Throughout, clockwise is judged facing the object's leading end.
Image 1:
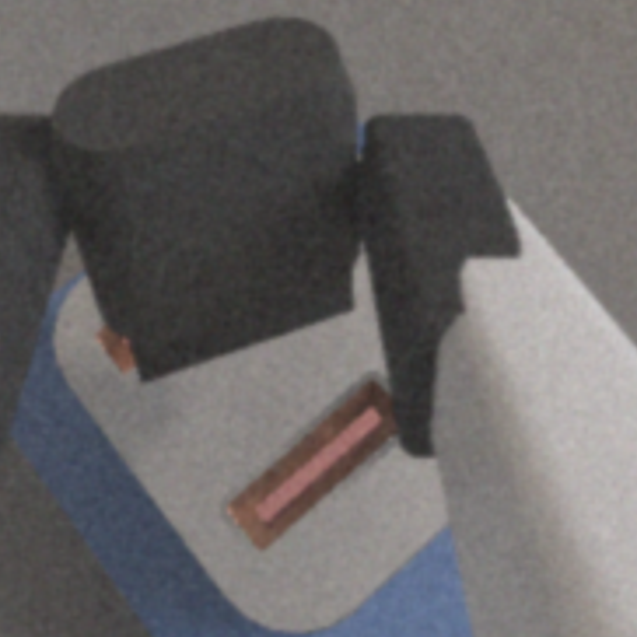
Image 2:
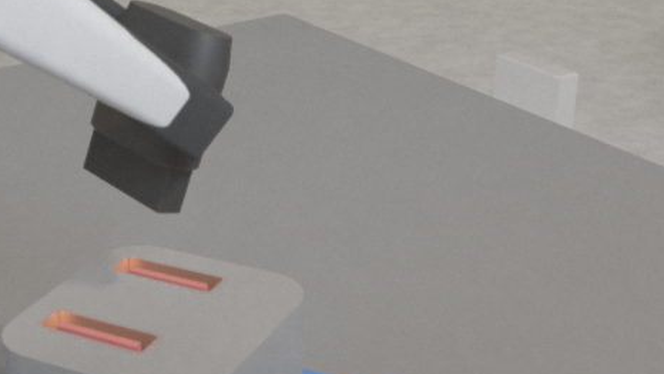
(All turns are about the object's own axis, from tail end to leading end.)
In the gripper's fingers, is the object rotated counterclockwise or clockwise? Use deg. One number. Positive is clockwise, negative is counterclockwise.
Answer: 19
